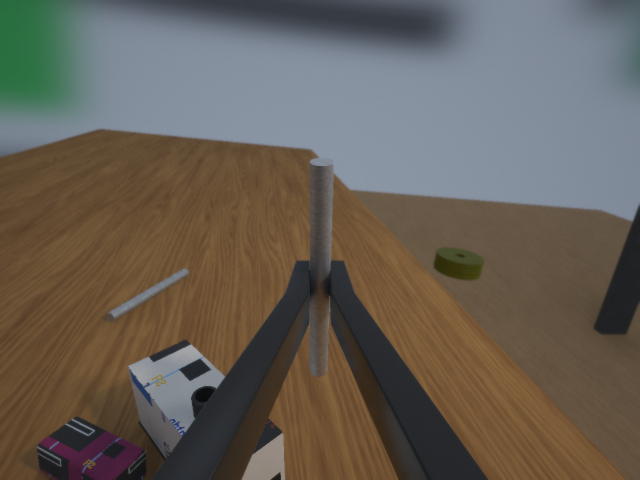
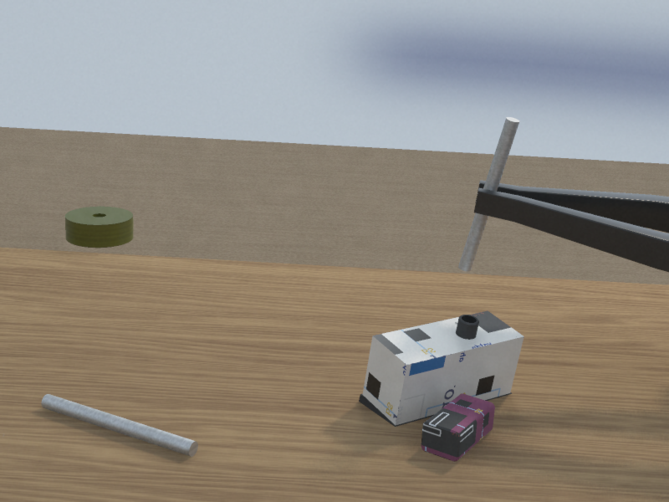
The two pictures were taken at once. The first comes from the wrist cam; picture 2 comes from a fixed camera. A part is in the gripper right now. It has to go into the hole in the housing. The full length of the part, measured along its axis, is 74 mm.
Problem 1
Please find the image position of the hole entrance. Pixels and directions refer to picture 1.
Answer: (204, 394)

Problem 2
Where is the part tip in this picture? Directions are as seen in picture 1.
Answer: (318, 369)

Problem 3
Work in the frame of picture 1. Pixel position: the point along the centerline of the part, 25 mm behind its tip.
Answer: (319, 312)

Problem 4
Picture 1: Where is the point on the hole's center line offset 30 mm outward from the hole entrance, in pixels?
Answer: (194, 320)

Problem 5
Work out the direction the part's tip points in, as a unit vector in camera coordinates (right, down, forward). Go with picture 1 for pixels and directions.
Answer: [-0.01, 0.86, 0.51]

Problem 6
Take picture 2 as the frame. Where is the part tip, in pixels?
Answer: (464, 268)

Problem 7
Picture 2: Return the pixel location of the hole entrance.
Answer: (469, 319)

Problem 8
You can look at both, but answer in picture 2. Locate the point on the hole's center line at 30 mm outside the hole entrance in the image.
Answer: (482, 256)

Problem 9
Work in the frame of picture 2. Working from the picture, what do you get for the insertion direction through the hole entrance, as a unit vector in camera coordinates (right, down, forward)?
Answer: [-0.13, 0.90, 0.42]

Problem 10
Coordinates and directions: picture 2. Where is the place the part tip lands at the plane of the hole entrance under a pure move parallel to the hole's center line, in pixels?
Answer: (462, 279)

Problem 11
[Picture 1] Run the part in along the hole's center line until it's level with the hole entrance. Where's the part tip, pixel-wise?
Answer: (318, 383)

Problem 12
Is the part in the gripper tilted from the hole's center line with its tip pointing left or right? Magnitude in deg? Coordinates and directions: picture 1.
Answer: 0.7° right

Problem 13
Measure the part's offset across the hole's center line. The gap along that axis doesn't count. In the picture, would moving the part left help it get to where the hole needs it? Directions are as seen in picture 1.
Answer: Yes

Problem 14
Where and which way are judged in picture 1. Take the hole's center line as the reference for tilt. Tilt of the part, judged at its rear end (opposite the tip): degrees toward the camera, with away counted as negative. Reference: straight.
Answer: 5.6°
